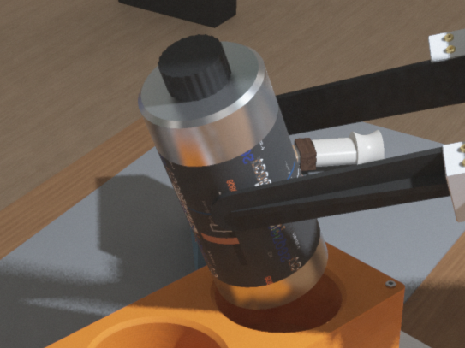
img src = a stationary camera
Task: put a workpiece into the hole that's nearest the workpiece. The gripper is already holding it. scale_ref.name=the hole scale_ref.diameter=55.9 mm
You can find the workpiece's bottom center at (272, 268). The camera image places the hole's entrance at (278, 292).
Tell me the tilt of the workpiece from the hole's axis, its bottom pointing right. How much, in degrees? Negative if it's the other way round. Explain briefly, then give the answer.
Bottom at (272, 268)
50 mm back along its center line: (240, 186)
If it were straight, that would be at (275, 168)
The difference has a component of 34.1 px left
At about 2.41 px/mm, that's 34.1 / 2.41 = 14.1 mm
Its top leans asin(14.1 / 50) = 16° that way, so its bottom points right
Answer: 16

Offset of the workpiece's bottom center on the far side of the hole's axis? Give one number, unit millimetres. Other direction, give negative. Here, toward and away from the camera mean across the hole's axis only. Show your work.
Bottom at (272, 268), hole at (278, 292)
Gap along the axis ≈ 8.4 mm
Pushed straight in, it lands at (271, 284)
Its miss has a component of 8.1 px away from the camera
Scale that way ≈ 1.29 px/mm
Offset = 8.1 / 1.29 = 6.3 mm
Answer: 6.3

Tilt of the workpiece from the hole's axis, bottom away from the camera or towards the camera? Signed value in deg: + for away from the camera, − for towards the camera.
12
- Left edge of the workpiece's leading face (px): (220, 276)
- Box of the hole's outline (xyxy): [215, 257, 341, 330]
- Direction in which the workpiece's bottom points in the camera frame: [0.27, 0.69, 0.68]
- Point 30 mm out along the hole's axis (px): (280, 234)
